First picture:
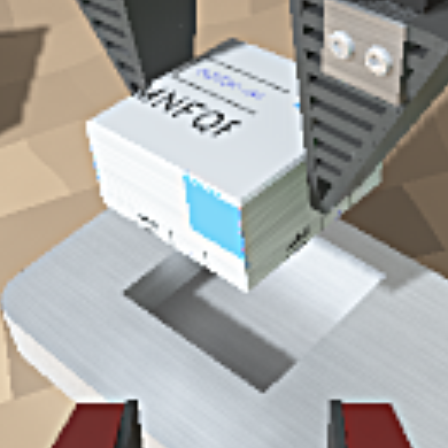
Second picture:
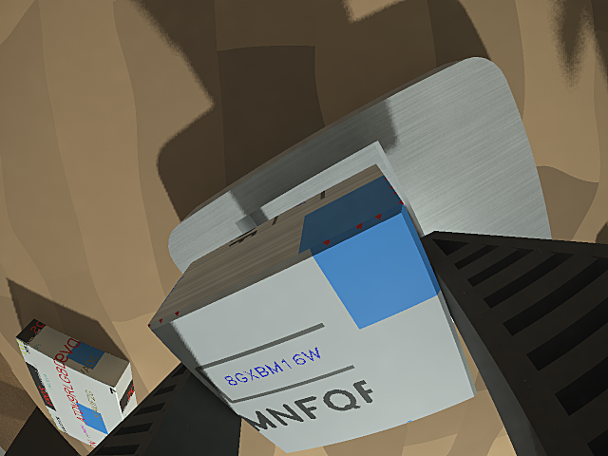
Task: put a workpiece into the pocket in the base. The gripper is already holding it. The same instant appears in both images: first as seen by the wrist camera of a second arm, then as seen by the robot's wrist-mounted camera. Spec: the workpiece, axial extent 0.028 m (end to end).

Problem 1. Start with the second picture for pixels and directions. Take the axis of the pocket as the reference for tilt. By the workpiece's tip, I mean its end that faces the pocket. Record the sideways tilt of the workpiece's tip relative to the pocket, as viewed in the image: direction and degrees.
Right, 2°
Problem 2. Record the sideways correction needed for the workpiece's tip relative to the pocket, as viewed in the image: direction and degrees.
Left, 2°
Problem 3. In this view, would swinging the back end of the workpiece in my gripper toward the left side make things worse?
Yes
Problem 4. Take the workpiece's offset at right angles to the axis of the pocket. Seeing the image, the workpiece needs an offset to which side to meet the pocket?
The right
